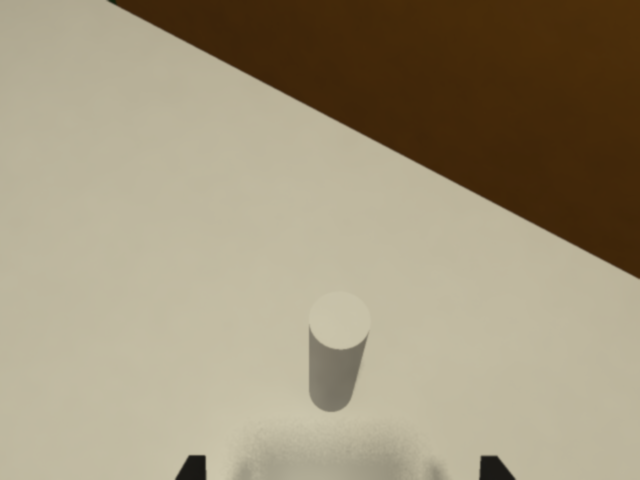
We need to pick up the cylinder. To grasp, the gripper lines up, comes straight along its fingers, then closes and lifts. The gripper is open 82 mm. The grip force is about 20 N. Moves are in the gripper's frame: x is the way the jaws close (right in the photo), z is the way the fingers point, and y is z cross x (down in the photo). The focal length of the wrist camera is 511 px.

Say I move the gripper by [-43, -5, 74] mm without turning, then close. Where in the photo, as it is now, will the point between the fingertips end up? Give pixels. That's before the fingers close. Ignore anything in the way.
[235, 359]

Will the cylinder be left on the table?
Yes
